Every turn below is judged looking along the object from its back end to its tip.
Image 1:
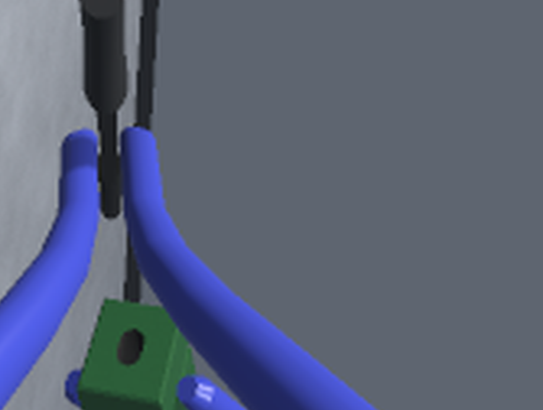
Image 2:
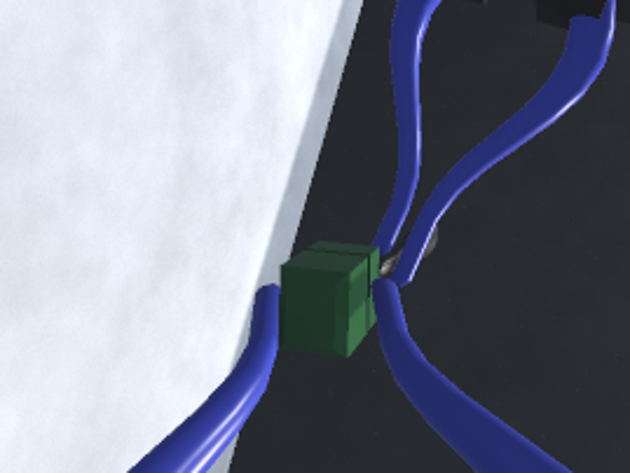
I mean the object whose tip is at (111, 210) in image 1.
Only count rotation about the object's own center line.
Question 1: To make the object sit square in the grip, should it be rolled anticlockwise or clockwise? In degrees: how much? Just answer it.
0°
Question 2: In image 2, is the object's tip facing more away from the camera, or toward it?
Toward
